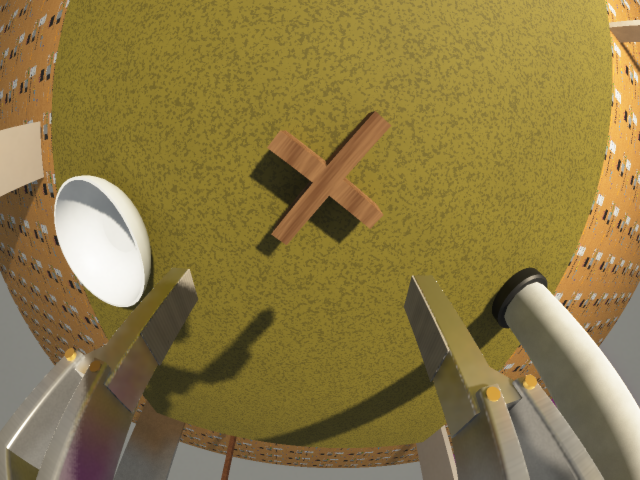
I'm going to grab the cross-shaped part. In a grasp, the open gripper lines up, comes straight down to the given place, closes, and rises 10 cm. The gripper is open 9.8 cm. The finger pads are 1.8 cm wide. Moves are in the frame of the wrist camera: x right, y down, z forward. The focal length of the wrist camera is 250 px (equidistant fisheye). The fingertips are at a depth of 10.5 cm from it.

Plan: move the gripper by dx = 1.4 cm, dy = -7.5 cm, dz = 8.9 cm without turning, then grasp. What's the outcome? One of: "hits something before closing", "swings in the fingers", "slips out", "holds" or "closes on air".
holds

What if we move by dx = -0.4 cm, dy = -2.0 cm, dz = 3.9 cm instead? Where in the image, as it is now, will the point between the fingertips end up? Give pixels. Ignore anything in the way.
[295, 243]

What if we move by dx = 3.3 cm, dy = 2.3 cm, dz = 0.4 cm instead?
[368, 337]

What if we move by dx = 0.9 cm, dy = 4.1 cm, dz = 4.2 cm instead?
[318, 340]

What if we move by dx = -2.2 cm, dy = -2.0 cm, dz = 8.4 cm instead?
[277, 242]
